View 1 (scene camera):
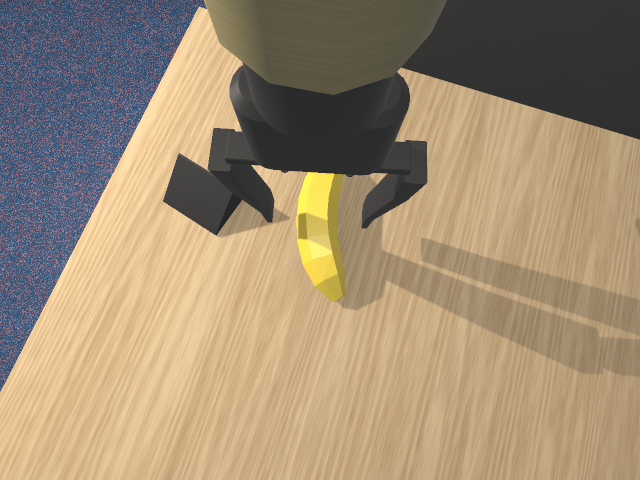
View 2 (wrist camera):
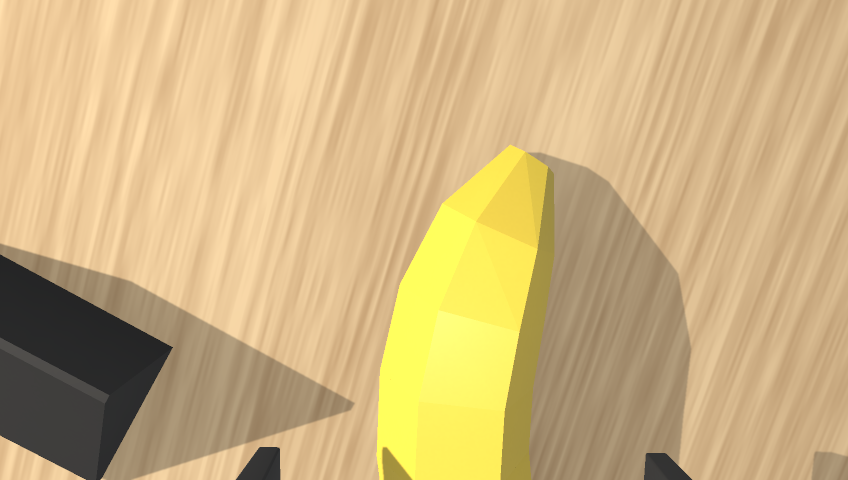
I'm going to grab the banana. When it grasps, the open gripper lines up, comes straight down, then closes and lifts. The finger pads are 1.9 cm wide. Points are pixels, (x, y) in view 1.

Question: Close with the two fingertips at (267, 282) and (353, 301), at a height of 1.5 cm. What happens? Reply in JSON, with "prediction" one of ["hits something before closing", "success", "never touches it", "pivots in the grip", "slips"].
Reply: {"prediction": "slips"}
